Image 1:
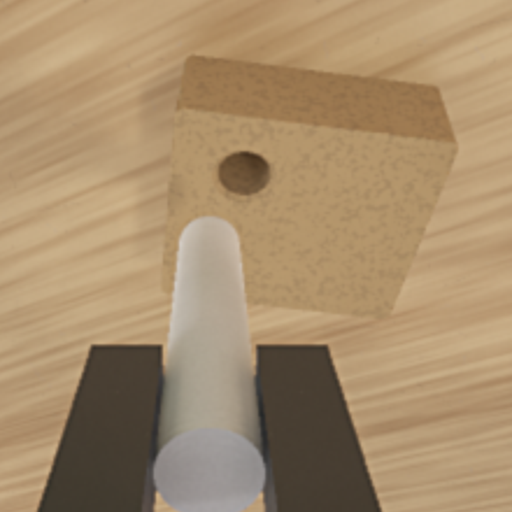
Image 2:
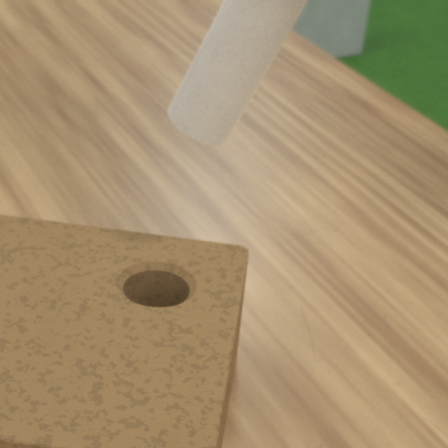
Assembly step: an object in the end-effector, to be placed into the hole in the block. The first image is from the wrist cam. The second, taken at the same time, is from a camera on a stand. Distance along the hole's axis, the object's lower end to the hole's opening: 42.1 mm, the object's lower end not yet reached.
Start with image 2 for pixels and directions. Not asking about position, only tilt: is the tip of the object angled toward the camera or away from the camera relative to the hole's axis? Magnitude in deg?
away, 4°
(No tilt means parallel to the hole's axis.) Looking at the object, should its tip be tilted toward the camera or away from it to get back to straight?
toward
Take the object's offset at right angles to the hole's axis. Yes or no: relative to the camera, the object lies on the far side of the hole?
Yes
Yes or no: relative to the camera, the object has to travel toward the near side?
Yes
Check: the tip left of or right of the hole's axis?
right
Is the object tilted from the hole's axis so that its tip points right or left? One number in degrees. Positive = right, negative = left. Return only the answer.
-22
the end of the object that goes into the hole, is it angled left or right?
left
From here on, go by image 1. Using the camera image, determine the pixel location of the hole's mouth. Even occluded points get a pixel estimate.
(244, 177)
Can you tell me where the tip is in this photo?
(209, 244)
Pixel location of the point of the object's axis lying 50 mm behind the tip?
(209, 326)
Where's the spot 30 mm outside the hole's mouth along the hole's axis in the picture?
(241, 238)
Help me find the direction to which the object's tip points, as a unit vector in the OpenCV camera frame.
[0.00, -0.37, 0.93]
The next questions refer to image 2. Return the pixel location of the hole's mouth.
(156, 283)
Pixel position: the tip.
(198, 123)
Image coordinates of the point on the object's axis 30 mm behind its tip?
(255, 18)
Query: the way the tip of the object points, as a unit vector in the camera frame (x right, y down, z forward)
[-0.40, 0.72, 0.57]
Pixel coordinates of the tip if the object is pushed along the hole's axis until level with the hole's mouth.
(187, 267)
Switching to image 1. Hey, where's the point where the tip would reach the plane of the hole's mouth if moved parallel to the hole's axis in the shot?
(217, 156)
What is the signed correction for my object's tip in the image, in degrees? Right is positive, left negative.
3°
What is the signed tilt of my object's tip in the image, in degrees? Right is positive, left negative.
-3°
